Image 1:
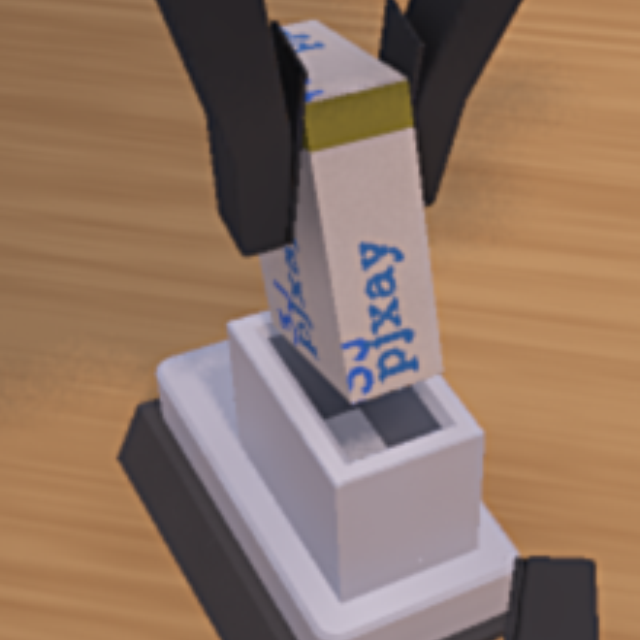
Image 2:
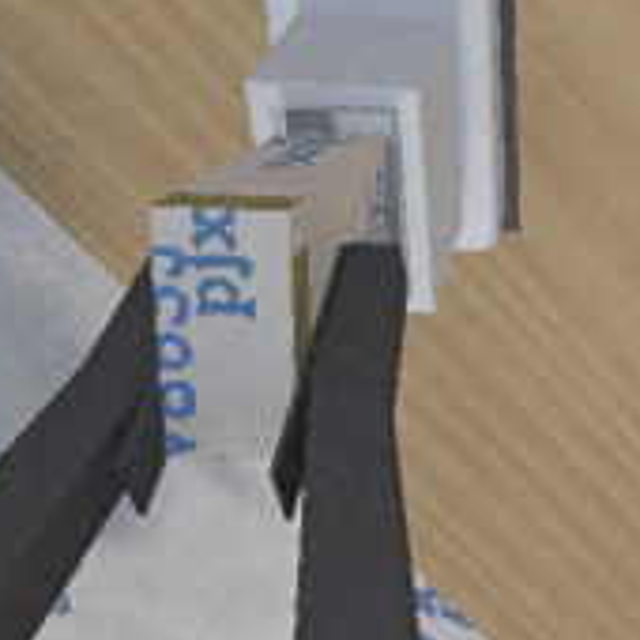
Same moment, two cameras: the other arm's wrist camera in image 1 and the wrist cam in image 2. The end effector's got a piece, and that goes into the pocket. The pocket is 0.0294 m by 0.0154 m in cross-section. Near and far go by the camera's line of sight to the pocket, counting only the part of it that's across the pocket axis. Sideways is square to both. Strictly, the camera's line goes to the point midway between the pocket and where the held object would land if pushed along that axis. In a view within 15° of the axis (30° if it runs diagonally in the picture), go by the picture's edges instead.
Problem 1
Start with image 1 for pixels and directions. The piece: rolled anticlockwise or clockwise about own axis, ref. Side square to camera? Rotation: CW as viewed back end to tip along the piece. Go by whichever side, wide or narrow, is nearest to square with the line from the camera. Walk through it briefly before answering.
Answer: Across its tip, its midline runs from (313, 364) to (397, 337)
Square to the camera, that would run from (309, 356) to (402, 344)
So it's rolled about 21° anticlockwise
Final answer: anticlockwise
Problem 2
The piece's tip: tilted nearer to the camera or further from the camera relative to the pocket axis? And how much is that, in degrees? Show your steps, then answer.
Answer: Tip at (356, 350)
30 mm back along its center line: (326, 163)
If it were straight, that would be at (351, 191)
The difference has a component of 34.1 px further from the camera
At about 4.52 px/mm, that's 34.1 / 4.52 = 7.5 mm
Its back end leans asin(7.5 / 30) = 14° that way, so its tip points nearer to the camera
Final answer: nearer, 14 deg
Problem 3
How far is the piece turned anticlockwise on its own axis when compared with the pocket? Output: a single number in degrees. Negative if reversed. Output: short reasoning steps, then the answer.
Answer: Across its tip, its midline runs from (313, 364) to (397, 337)
Matched to the pocket, that would run from (313, 364) to (397, 337)
So it's rolled about 0°
Final answer: 0
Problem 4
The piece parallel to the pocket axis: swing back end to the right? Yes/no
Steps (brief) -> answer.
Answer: Tip at (356, 350)
30 mm back along its center line: (326, 163)
If it were straight, that would be at (351, 191)
The difference has a component of 25.0 px to the left
At about 7.41 px/mm, that's 25.0 / 7.41 = 3.4 mm
Its back end leans asin(3.4 / 30) = 7° that way, so its tip points to the right
Final answer: yes
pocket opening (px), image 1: (353, 375)
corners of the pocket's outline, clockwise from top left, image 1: (266, 331), (356, 303), (443, 421), (350, 454)
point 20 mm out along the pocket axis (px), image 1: (350, 277)
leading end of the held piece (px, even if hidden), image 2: (334, 231)
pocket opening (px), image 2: (344, 204)
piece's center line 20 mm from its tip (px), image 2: (293, 271)
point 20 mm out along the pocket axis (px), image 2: (308, 277)
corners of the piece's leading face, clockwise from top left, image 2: (283, 135), (381, 139), (384, 324), (290, 320)
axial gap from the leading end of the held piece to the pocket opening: 6.3 mm
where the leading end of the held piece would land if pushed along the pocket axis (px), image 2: (345, 210)
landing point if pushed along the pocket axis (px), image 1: (356, 379)
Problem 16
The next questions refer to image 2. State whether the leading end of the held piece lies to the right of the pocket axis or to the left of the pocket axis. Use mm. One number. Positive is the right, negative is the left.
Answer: 0.5
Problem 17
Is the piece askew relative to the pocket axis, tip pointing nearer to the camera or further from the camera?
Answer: further
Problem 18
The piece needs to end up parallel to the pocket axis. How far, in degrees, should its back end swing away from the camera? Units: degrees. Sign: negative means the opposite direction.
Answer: 14
